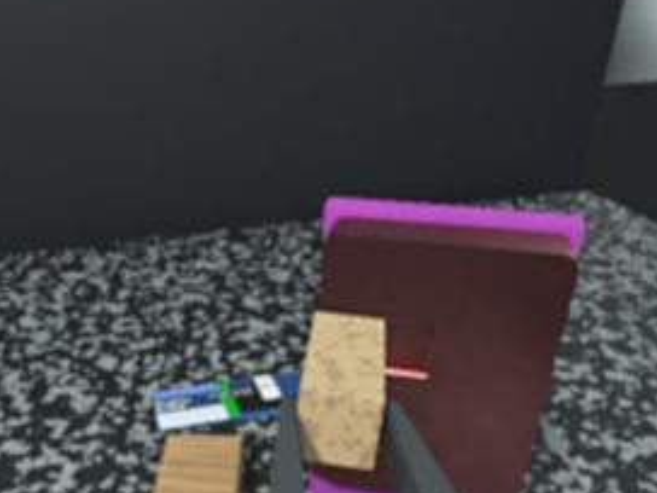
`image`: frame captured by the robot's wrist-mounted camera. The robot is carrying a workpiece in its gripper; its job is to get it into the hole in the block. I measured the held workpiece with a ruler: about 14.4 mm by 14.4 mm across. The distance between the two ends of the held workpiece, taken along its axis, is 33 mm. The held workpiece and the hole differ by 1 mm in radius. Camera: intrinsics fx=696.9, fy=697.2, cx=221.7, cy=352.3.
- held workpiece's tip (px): (345, 345)
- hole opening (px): (399, 348)
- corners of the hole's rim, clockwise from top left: (373, 320), (433, 326), (425, 375), (368, 368)
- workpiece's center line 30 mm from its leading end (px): (337, 421)
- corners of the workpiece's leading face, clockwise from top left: (316, 312), (383, 320), (374, 378), (309, 369)
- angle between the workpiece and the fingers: 10°
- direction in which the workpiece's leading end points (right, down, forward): [0.20, -0.47, 0.86]
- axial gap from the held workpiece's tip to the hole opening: 46.3 mm
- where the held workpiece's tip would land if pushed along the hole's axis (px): (369, 260)
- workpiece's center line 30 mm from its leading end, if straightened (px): (323, 427)
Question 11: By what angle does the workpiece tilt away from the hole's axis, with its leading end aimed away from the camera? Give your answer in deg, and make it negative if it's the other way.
4
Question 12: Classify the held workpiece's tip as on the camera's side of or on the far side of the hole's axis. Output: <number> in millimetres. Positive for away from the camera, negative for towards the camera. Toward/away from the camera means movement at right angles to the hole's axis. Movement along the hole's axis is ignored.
-25.5
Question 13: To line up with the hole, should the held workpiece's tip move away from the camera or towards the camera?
away
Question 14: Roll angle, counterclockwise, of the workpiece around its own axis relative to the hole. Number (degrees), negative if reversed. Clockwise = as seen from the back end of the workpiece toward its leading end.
-3
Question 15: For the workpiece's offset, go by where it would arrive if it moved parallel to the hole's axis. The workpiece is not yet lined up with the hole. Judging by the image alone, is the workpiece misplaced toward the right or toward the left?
Toward the left
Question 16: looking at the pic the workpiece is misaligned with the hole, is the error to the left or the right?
to the left
